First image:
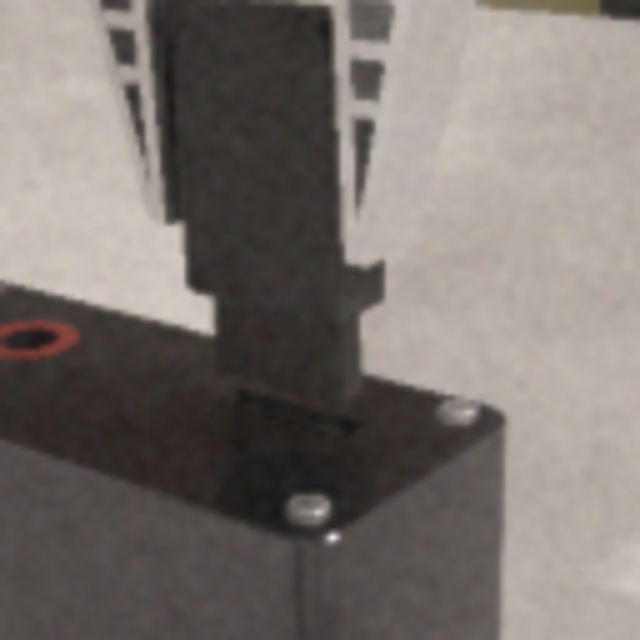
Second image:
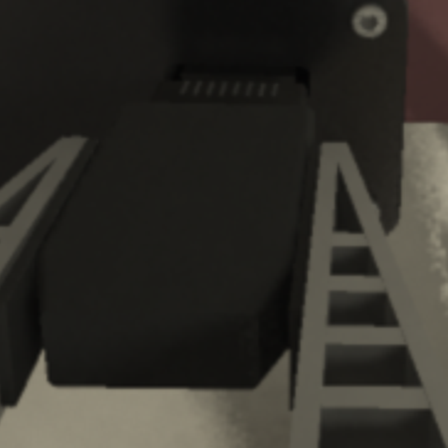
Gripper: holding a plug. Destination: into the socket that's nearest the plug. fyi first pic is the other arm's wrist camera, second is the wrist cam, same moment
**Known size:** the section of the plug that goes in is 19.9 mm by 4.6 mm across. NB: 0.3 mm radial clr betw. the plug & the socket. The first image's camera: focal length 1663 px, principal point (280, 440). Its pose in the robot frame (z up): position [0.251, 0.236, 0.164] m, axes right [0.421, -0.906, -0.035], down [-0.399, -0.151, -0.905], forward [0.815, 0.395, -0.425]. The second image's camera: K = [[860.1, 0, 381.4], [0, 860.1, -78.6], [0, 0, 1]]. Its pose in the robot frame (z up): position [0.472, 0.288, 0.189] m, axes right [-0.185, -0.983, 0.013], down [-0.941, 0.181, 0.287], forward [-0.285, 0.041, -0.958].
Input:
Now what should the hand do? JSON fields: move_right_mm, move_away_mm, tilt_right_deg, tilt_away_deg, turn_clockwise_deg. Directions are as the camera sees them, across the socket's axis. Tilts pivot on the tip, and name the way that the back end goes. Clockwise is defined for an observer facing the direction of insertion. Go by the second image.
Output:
{"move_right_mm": 0.0, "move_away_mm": 0.0, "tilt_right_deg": 0, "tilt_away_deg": 0, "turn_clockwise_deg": 0}
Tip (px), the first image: (287, 381)
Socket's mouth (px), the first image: (288, 412)
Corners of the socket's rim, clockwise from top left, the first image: (211, 401), (237, 387), (368, 423), (343, 439)
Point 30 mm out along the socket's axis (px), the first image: (280, 176)
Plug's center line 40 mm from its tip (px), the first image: (275, 54)
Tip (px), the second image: (232, 96)
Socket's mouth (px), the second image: (237, 82)
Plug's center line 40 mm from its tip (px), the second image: (165, 307)
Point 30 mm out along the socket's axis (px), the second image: (195, 212)
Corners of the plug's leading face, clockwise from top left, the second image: (158, 79), (306, 82), (305, 113), (159, 110)
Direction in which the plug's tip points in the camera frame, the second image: [-0.01, -0.29, 0.96]
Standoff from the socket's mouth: 4.2 mm
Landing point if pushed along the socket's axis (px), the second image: (237, 82)
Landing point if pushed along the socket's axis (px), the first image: (288, 412)
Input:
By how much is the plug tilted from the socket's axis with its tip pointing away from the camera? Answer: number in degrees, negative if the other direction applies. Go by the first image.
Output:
0
